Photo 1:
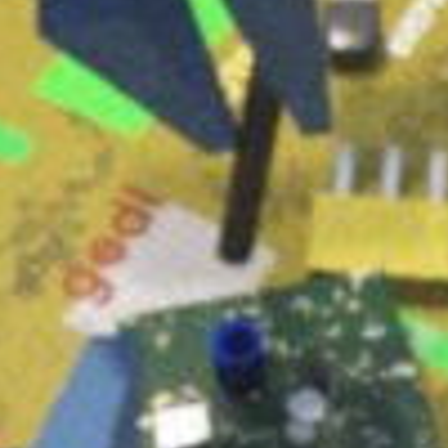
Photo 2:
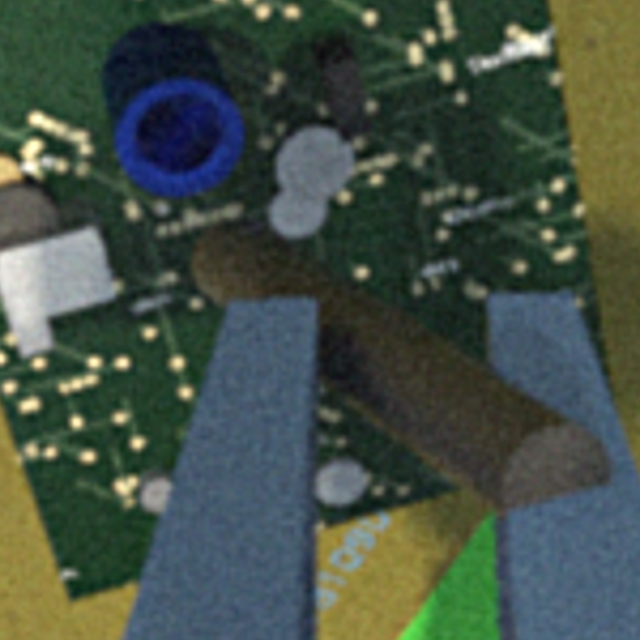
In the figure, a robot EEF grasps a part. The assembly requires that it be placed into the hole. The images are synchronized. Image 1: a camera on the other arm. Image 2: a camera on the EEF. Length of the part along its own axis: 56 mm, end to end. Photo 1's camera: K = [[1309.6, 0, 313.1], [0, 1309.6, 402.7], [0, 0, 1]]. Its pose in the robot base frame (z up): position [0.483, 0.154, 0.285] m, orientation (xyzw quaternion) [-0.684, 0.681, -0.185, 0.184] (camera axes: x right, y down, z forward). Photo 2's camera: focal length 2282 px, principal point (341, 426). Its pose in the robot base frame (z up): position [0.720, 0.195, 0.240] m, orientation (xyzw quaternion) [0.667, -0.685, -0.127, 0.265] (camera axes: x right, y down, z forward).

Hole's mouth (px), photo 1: (237, 340)
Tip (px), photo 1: (234, 254)
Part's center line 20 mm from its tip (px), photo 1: (250, 170)
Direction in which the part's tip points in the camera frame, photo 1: [-0.19, 0.68, 0.71]
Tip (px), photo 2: (234, 259)
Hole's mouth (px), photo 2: (180, 138)
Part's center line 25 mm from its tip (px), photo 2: (354, 343)
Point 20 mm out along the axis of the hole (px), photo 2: (213, 241)
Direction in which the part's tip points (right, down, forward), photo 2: [-0.38, -0.30, 0.88]
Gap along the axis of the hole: 27 mm
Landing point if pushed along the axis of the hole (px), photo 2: (186, 117)
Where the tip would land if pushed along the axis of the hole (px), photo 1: (240, 332)
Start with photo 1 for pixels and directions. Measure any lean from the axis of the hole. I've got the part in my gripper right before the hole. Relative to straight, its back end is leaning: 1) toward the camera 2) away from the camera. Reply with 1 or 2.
2
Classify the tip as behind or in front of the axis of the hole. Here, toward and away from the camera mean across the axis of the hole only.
Behind
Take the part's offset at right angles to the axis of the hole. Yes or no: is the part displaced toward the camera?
No
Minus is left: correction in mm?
-1 mm
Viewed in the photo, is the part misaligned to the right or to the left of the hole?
Right
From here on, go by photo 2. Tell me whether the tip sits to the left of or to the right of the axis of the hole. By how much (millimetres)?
1 mm right
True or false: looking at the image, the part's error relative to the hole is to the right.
True
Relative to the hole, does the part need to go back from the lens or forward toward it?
Back from the lens, 2 mm.
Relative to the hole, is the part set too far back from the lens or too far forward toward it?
Too far forward toward the lens, 2 mm.
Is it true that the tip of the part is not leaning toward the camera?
Yes
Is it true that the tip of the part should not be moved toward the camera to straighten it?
No
